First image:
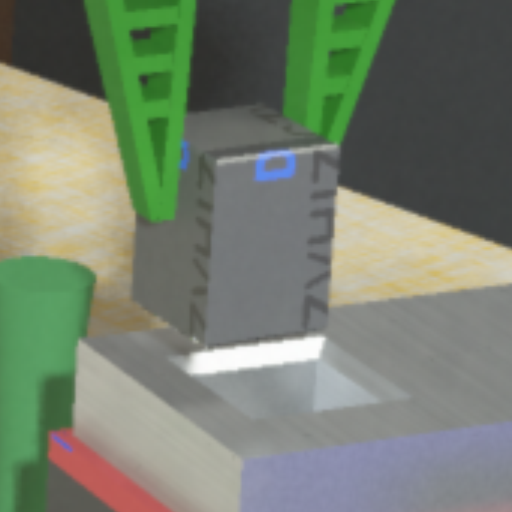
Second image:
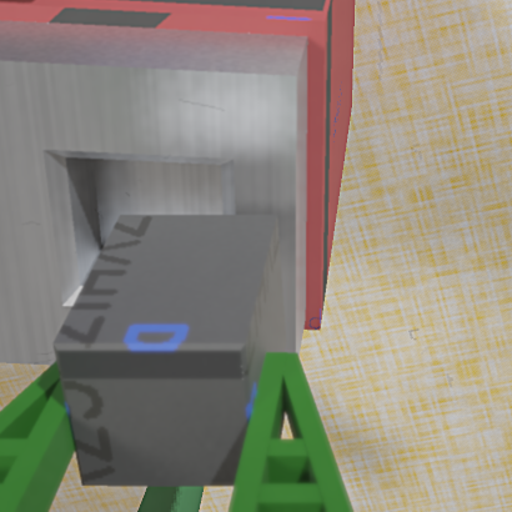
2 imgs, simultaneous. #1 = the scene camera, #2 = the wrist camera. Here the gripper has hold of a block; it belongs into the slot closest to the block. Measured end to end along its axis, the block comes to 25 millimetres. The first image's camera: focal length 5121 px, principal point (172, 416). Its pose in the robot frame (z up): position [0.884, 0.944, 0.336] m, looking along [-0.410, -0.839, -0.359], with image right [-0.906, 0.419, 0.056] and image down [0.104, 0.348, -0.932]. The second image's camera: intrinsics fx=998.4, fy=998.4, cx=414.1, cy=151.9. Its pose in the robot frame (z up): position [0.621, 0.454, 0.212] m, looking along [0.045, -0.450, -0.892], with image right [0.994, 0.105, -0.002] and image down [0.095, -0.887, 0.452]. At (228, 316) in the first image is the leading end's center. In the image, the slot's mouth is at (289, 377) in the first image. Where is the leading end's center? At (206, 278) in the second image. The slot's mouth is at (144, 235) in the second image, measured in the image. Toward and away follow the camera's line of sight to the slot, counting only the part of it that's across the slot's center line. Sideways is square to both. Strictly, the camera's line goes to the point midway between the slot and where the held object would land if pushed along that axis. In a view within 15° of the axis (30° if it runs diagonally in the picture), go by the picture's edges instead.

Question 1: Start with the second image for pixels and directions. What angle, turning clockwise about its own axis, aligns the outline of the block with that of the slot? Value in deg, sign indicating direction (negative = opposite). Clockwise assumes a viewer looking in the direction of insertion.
+3
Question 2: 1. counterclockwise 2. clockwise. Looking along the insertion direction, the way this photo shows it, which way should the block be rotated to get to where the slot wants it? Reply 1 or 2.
2
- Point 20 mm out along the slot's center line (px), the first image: (299, 234)
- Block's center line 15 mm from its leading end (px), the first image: (235, 208)
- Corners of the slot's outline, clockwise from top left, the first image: (186, 361), (318, 343), (392, 394), (258, 412)
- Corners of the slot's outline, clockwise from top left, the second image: (60, 164), (218, 172), (223, 301), (75, 294)
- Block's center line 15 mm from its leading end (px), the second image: (181, 355)
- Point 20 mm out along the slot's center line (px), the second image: (102, 327)
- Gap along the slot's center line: 9.9 mm
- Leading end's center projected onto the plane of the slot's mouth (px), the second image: (220, 236)
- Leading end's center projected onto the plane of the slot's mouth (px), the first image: (223, 387)
